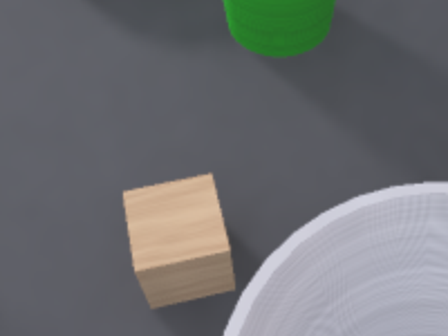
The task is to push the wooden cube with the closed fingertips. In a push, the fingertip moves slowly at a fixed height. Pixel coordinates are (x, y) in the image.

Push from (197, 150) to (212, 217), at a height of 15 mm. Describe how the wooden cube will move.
It slides, and turns clockwise by about 20° (seen from above).
